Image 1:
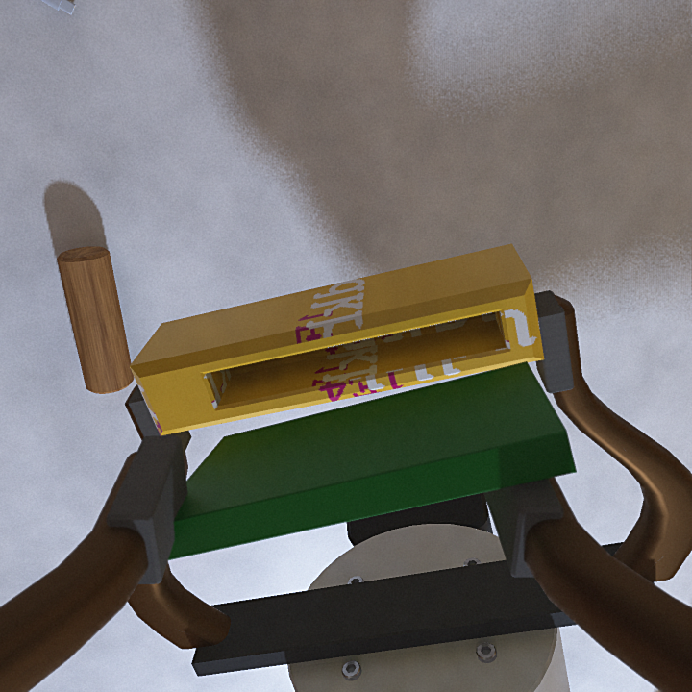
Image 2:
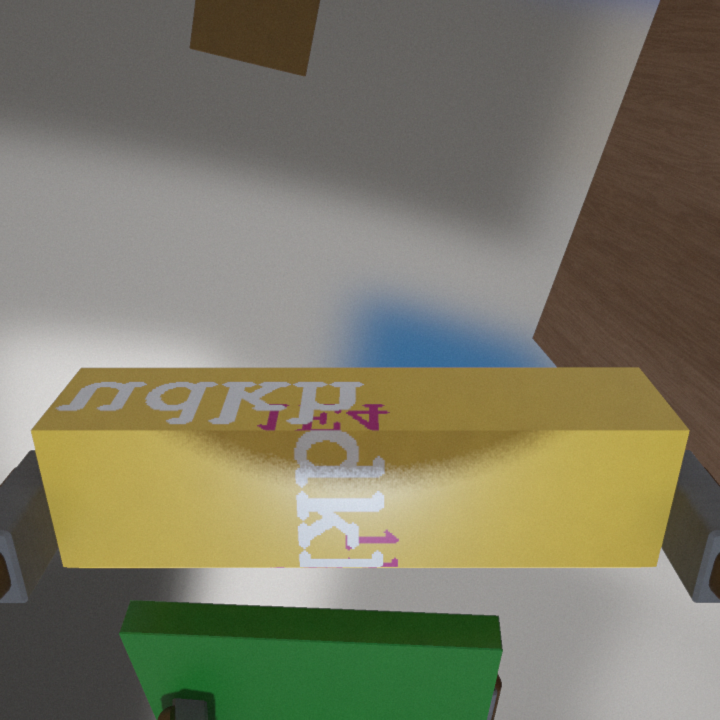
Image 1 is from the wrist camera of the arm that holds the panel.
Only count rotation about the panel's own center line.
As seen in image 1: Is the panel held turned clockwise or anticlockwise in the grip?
Anticlockwise
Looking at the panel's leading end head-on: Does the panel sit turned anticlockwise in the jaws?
No
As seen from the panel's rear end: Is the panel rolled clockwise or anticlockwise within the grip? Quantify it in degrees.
16° anticlockwise
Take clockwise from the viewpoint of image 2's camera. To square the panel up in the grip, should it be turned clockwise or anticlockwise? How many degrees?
16° anticlockwise
